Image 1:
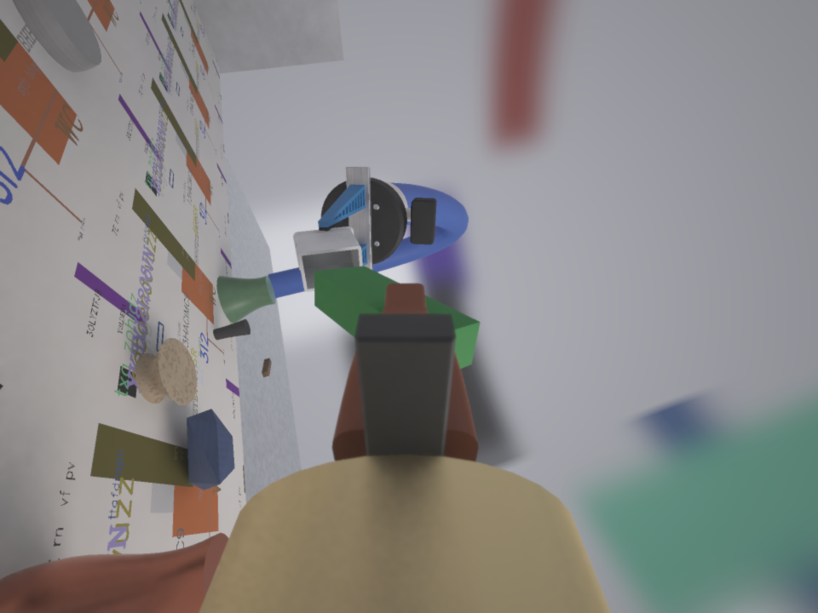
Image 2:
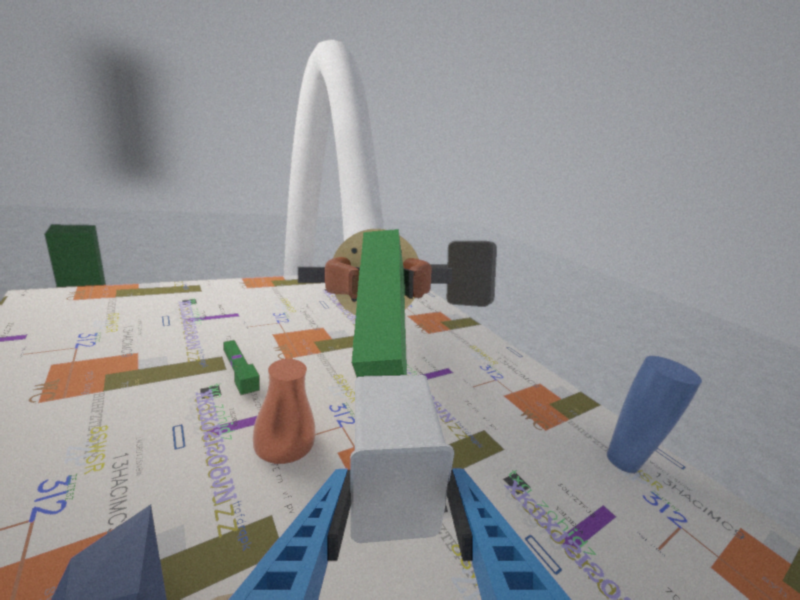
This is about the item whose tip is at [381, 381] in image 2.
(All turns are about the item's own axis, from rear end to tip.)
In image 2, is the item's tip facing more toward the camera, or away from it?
toward

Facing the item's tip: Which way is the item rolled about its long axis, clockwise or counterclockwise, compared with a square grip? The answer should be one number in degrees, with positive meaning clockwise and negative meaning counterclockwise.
-11.0

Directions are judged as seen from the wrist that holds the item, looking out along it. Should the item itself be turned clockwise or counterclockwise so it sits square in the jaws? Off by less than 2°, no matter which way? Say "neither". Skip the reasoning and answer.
counterclockwise

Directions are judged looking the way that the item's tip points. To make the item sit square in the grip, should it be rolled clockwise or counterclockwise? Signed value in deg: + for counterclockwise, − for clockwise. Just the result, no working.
11.0

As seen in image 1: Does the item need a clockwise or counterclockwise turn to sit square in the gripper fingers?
counterclockwise
